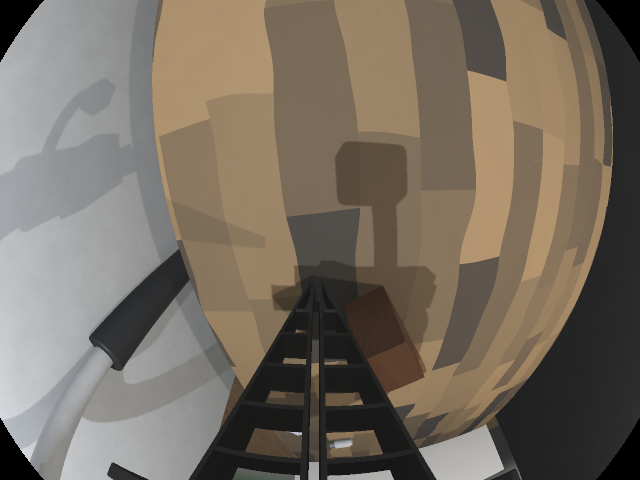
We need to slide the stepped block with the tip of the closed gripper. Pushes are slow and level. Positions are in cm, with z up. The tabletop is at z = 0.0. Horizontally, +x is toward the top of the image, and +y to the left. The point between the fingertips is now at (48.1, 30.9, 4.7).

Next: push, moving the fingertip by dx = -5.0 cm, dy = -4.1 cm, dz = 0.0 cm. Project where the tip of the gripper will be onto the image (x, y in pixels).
(371, 339)

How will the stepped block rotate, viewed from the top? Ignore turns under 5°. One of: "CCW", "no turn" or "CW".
no turn

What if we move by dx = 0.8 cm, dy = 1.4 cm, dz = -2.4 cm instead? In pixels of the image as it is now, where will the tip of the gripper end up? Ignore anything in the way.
(296, 258)

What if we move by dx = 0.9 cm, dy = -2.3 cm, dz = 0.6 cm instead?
(354, 279)

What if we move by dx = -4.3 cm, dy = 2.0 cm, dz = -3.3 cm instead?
(293, 306)

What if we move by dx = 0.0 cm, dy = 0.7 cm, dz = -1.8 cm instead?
(306, 273)

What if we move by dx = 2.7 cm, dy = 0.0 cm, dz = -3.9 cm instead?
(316, 226)

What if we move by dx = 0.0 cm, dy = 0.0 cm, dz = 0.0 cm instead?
(316, 288)

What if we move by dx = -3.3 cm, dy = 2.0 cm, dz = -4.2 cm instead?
(293, 290)
